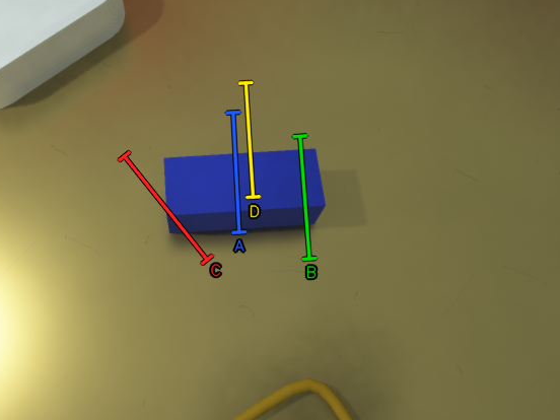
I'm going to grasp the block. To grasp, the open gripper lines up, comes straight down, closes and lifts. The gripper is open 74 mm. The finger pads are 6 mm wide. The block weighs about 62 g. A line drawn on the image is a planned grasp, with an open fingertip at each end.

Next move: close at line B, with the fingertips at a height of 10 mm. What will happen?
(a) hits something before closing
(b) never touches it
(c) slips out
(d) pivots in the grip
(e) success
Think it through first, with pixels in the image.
Open fingertips: (309, 258) and (300, 136)
Way in: clear.
The fingers overlap it by 15 mm from their tips.
Width at the pads: 33 mm
Once gripped, the pads press on it head-on.
Weight: about 62 g
Center of mass: (241, 191), 35 mm horizontally from the middle of where it's gripped
The pads can hold that.
Answer: e
